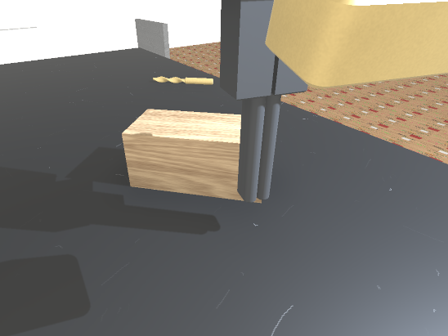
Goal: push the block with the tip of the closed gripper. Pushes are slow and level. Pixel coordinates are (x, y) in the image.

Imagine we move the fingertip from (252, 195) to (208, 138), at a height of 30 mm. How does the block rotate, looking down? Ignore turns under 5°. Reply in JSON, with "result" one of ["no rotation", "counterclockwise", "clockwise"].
{"result": "counterclockwise"}
